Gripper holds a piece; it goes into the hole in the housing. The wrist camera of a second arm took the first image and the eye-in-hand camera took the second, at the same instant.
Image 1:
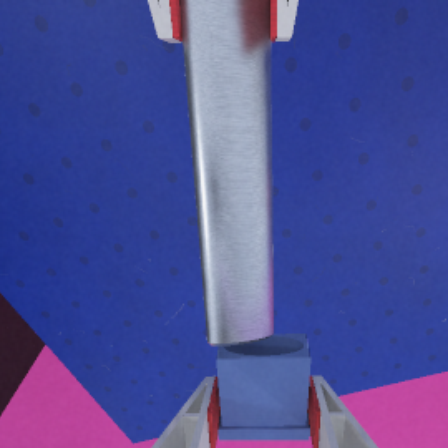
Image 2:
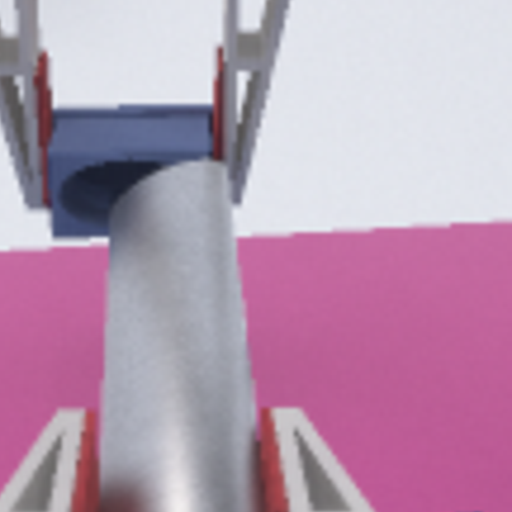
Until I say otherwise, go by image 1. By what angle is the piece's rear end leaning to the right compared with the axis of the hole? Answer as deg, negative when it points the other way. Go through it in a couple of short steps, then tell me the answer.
Tip at (241, 340)
50 mm back along its center line: (234, 176)
If it were straight, that would be at (235, 178)
The difference has a component of 1.8 px to the left
At about 3.55 px/mm, that's 1.8 / 3.55 = 0.5 mm
Its rear end leans asin(0.5 / 50) = 1° that way, so its tip points to the right
Final answer: -1

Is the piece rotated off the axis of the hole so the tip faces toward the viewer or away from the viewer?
toward

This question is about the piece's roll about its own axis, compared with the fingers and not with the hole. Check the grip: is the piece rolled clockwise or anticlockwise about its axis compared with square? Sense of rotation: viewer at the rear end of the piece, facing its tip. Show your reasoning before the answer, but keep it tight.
Across its tip, its midline runs from (212, 345) to (269, 335)
Square in the fingers, that would run from (210, 341) to (273, 339)
So it's rolled about 26° anticlockwise
Final answer: anticlockwise

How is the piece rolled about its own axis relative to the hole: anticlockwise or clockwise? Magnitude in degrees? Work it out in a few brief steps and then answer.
Across its tip, its midline runs from (212, 345) to (269, 335)
Matched to the hole, that would run from (210, 341) to (273, 339)
So it's rolled about 26° anticlockwise
Final answer: anticlockwise, 26 degrees

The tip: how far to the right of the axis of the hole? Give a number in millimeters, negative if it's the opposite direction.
-7.5

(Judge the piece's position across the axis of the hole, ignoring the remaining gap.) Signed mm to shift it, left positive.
-7.5 mm

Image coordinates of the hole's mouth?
(263, 345)

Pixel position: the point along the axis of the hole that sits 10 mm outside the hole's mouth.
(263, 319)

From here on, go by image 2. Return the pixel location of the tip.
(168, 191)

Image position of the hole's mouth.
(129, 195)

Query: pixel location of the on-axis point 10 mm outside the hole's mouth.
(128, 209)

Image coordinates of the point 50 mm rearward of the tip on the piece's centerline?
(173, 338)

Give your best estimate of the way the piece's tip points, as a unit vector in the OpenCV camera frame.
[0.00, -0.64, 0.76]

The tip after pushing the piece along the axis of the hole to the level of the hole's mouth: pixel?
(168, 188)

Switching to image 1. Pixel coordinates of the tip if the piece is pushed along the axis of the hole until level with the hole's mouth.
(242, 347)

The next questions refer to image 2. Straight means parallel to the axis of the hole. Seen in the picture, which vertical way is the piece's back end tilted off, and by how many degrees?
Down, 12°
